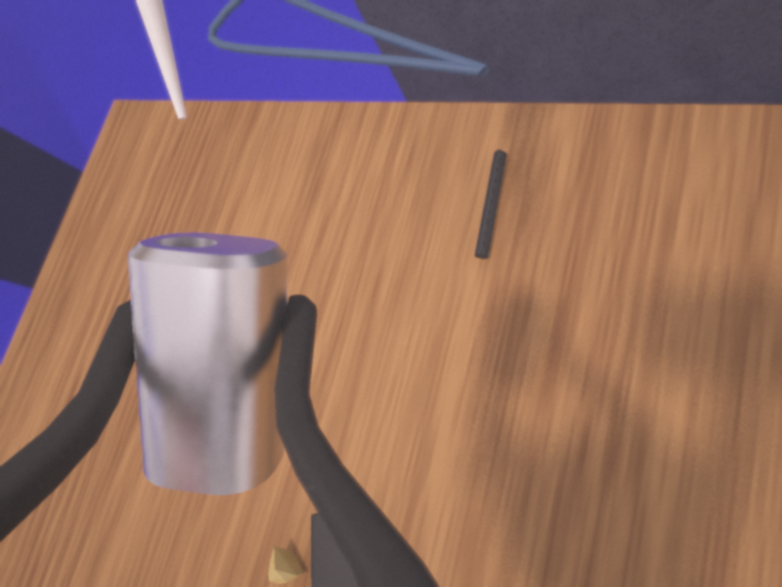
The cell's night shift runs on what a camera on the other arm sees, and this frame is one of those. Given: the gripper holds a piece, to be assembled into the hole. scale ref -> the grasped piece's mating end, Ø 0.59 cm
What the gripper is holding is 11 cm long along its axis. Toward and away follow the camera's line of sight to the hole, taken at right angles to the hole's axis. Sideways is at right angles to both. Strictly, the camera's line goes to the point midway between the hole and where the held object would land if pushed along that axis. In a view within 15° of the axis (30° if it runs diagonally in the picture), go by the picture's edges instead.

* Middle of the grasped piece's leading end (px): (182, 118)
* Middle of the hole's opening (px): (187, 242)
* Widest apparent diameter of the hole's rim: 60 px
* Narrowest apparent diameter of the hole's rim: 10 px
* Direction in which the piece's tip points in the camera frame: [0.22, 0.96, 0.15]
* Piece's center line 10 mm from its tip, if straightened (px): (180, 46)
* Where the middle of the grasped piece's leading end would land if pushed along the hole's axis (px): (187, 237)
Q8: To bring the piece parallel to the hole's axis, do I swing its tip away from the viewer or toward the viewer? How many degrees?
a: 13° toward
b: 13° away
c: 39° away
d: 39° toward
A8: b
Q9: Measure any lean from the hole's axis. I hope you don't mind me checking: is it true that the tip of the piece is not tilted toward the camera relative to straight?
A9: No
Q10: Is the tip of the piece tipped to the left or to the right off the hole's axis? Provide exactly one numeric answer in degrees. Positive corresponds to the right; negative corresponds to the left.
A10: 13
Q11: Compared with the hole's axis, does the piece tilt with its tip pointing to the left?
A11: No
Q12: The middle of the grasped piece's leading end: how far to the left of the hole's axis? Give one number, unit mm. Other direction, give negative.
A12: 0.0
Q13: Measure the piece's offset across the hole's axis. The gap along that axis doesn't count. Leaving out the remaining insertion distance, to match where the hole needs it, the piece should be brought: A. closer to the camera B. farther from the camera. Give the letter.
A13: A
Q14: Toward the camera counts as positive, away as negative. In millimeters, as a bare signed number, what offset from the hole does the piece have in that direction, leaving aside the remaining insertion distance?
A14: -4.0
